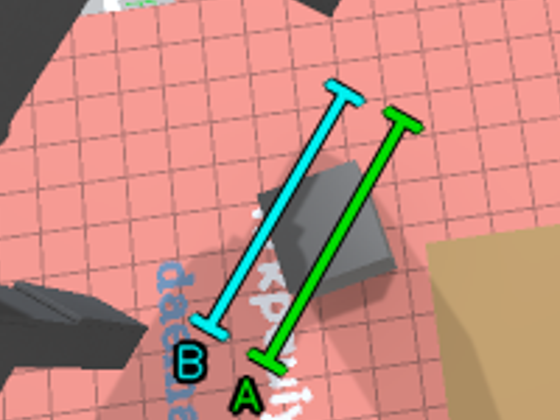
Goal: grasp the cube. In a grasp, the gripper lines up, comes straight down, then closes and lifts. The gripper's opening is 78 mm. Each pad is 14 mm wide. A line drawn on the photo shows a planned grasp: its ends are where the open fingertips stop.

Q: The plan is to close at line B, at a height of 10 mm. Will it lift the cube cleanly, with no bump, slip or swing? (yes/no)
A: no
